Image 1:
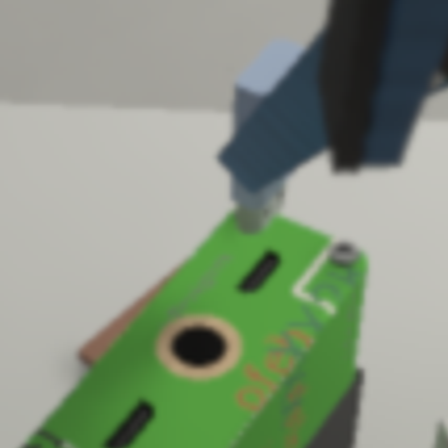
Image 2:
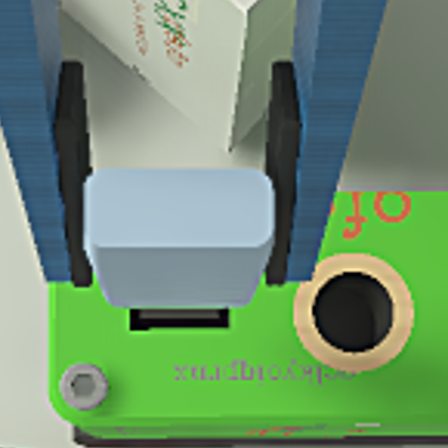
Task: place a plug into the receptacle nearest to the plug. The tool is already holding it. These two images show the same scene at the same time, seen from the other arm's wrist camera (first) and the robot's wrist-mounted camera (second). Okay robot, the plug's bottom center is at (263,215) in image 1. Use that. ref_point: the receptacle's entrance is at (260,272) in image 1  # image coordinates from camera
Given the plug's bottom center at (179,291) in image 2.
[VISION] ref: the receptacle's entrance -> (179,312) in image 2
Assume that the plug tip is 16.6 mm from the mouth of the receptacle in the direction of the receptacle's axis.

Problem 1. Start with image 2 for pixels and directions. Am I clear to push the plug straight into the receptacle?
Yes. It's lined up and straight, so slide it straight in.
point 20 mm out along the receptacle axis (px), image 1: (264,203)
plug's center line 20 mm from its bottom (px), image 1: (267,140)
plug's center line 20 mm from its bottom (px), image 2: (179,254)
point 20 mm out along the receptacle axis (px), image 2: (179,285)
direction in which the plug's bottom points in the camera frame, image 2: [-0.03, 0.09, 1.00]
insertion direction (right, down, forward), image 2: [-0.03, 0.09, 1.00]
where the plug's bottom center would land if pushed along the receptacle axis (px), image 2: (179,313)
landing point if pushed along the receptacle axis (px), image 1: (260,272)
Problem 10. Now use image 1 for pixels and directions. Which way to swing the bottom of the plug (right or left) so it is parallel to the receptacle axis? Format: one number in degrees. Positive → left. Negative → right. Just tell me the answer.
0
